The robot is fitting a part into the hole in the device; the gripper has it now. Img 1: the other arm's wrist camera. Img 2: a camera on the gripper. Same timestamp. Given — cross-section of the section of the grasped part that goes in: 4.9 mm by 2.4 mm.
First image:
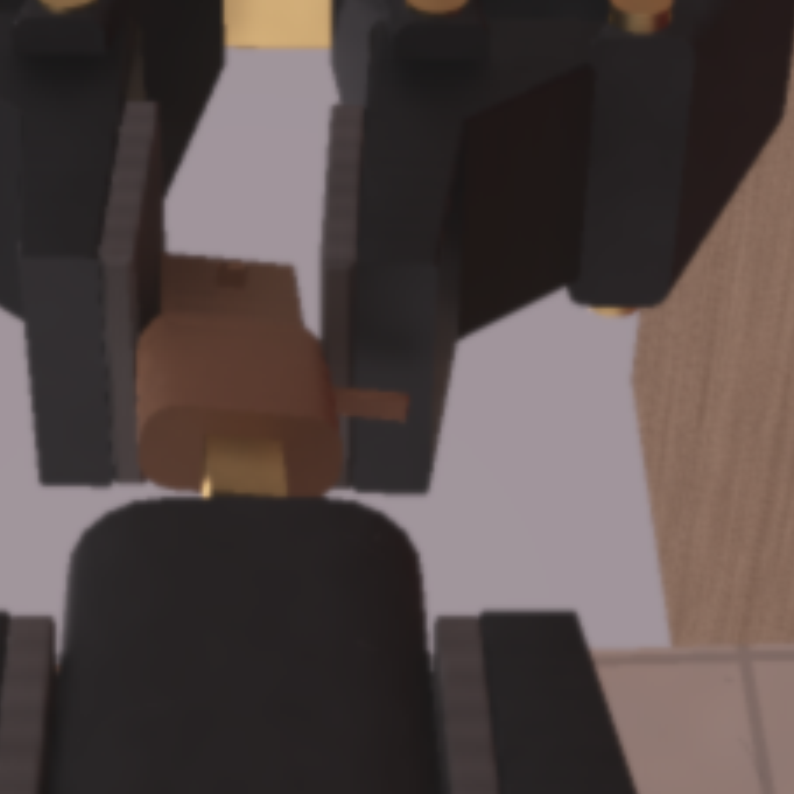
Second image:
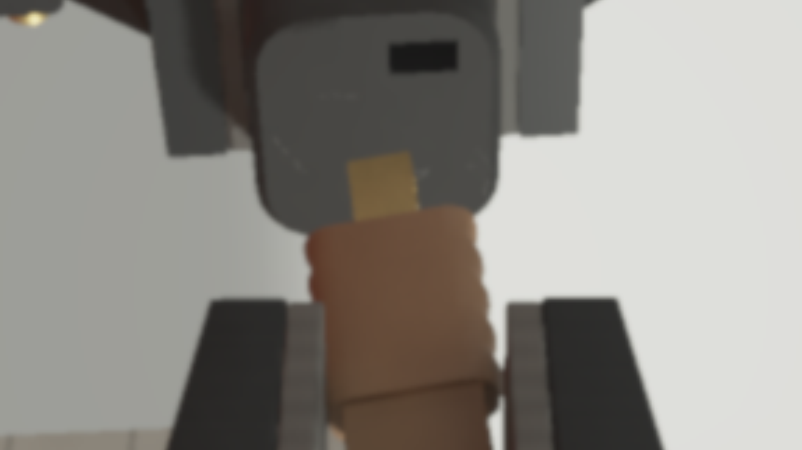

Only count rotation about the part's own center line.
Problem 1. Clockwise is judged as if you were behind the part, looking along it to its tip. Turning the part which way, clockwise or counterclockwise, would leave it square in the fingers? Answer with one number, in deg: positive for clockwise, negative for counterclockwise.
7
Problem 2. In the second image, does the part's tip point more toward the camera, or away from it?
away
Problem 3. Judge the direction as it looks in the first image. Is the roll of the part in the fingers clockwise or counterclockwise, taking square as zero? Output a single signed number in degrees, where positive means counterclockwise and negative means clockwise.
-7
